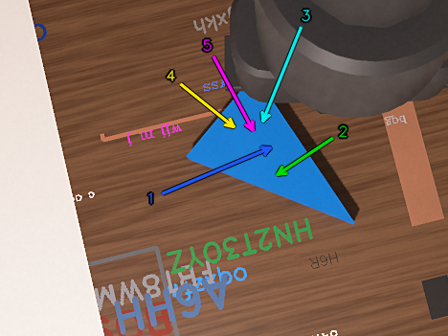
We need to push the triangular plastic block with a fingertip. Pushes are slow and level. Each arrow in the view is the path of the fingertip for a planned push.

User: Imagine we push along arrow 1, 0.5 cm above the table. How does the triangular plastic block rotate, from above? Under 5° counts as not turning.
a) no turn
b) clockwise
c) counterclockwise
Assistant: b
